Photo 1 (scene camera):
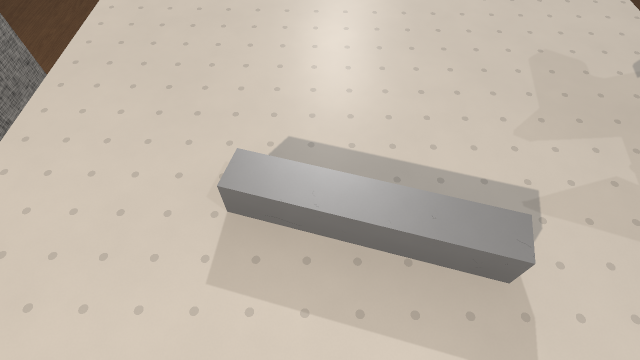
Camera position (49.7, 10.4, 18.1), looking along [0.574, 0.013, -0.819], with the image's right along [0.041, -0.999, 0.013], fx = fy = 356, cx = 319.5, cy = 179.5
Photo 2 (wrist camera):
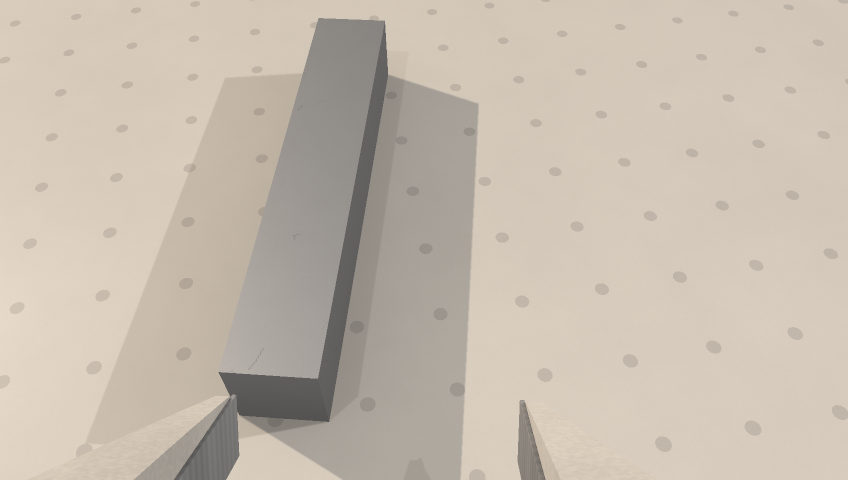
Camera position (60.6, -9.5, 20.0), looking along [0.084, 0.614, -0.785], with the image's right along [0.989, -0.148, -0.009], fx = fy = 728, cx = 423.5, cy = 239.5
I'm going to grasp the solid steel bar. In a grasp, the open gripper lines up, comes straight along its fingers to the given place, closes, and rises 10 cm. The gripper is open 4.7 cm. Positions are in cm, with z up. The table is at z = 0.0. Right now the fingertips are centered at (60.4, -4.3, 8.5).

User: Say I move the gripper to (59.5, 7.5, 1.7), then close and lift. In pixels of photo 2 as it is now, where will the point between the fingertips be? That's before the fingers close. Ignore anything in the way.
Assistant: (324, 191)

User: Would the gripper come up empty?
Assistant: No.
